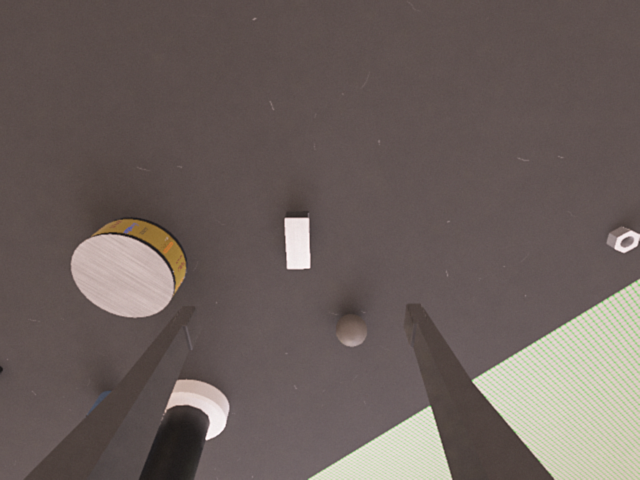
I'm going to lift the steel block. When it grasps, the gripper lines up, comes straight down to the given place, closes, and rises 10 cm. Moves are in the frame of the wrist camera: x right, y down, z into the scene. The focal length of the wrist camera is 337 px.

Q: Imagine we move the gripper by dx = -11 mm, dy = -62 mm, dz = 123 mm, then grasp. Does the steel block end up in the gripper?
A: Yes
